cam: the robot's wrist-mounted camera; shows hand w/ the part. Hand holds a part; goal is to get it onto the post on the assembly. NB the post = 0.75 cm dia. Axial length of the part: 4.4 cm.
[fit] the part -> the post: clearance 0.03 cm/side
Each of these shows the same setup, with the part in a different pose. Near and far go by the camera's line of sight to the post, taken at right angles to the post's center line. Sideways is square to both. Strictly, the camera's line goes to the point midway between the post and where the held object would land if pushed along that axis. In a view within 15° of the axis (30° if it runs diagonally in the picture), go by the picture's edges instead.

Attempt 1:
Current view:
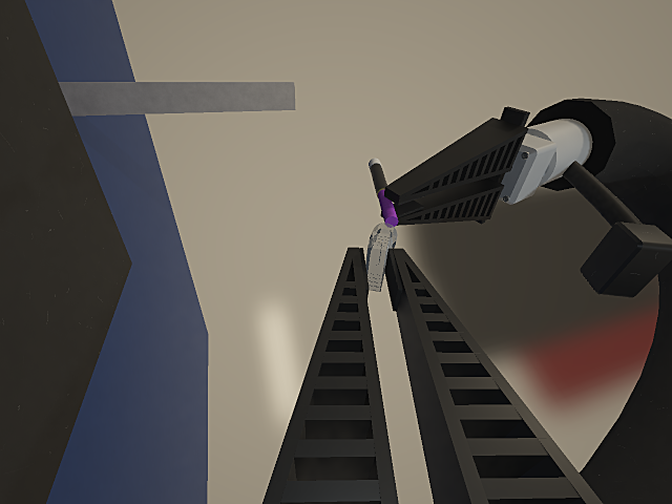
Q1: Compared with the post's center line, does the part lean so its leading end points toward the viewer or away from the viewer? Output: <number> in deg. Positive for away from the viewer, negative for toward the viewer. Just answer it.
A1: 20
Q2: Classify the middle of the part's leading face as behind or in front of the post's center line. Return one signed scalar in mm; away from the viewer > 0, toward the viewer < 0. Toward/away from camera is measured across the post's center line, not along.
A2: -2.1
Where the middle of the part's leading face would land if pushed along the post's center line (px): (381, 221)
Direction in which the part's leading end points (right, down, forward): [0.24, -0.38, 0.90]
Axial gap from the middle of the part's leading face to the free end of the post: 12.2 mm

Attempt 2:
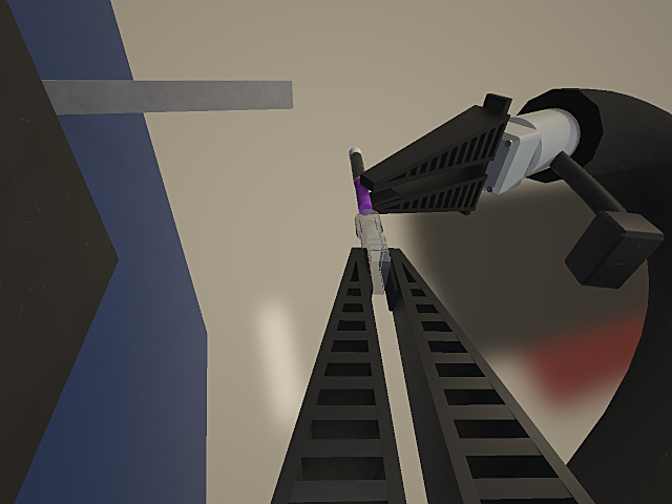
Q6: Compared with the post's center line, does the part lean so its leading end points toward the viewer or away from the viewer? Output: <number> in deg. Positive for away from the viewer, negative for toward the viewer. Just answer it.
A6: 0
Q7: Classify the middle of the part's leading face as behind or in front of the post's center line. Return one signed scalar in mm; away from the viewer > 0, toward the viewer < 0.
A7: 0.0
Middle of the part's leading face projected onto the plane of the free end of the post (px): (365, 209)
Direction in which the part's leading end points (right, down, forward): [-0.02, -0.63, 0.78]
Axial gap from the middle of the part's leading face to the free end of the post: 9.8 mm

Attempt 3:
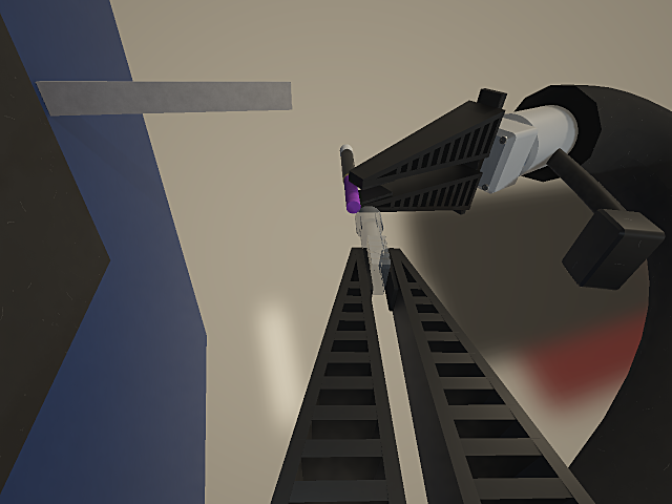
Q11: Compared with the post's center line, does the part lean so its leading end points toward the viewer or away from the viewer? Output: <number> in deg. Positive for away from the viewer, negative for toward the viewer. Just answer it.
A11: -4
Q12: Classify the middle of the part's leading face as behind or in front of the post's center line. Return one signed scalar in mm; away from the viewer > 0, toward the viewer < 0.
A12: 3.7
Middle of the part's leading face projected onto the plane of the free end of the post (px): (366, 211)
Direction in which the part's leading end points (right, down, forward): [-0.02, -0.68, 0.73]
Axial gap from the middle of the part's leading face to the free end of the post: 5.0 mm

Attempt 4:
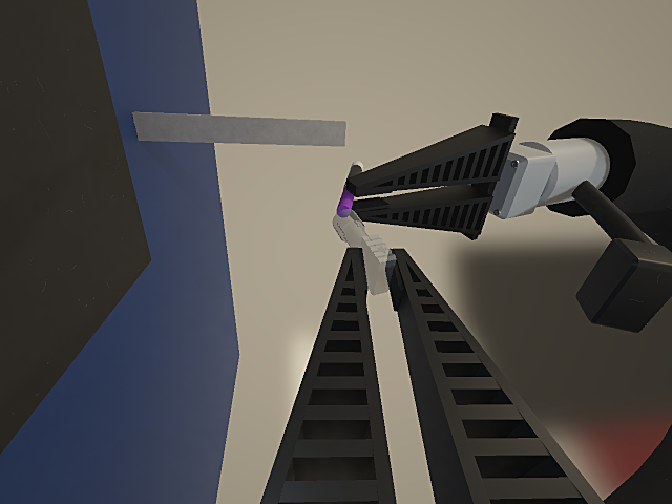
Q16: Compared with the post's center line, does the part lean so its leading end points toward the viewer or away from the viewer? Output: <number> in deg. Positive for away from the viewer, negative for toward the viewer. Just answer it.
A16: -1
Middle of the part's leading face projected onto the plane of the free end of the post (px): (346, 212)
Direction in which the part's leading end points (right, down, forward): [-0.35, -0.62, 0.70]
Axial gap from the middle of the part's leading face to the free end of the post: 9.3 mm

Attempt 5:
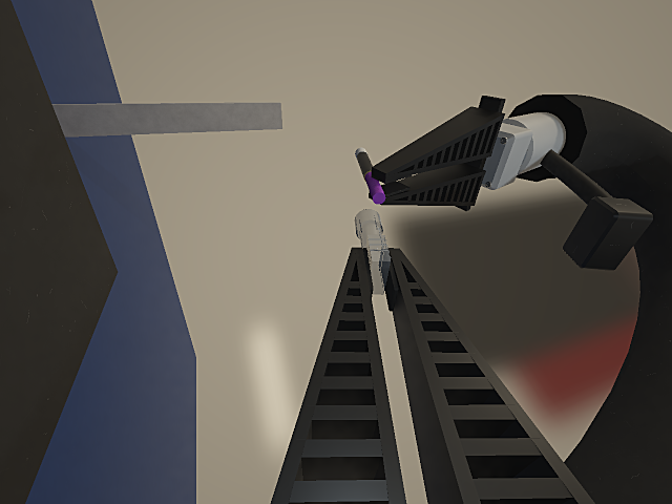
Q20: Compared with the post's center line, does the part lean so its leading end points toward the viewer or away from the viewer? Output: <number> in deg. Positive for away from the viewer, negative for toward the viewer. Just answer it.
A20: -2
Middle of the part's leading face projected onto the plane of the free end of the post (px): (361, 200)
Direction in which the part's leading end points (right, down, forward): [-0.02, -0.63, 0.78]
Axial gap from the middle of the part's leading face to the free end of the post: 21.9 mm

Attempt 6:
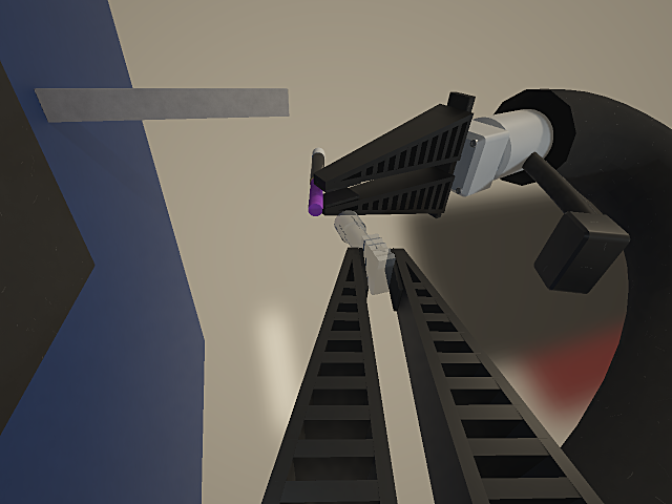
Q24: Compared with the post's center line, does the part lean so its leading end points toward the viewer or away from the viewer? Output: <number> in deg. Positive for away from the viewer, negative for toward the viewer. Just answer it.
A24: -1
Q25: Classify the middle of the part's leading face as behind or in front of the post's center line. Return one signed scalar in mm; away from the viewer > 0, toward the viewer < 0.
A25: 4.4
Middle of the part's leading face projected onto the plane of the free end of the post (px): (345, 217)
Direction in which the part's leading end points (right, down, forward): [-0.33, -0.59, 0.74]
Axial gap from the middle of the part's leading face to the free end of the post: 4.4 mm

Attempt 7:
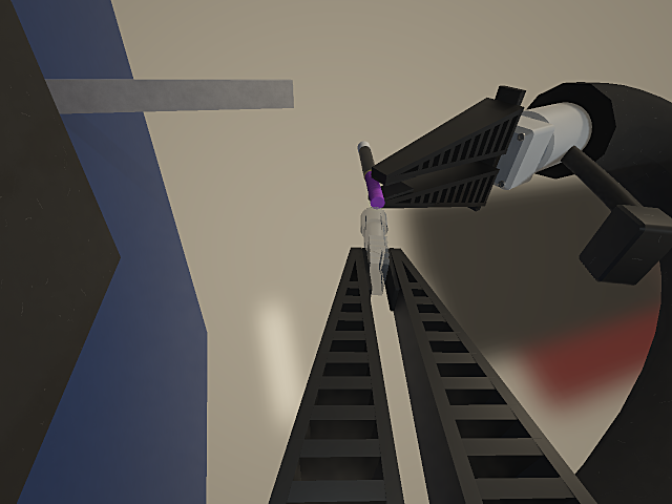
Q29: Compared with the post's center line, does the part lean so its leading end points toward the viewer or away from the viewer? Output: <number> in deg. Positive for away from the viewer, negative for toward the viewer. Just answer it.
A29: -2
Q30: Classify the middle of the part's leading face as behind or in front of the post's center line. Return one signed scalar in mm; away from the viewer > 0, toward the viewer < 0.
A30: 2.6
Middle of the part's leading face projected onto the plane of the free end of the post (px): (371, 209)
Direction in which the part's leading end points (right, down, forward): [0.06, -0.67, 0.74]
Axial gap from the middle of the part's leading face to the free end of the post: 8.1 mm
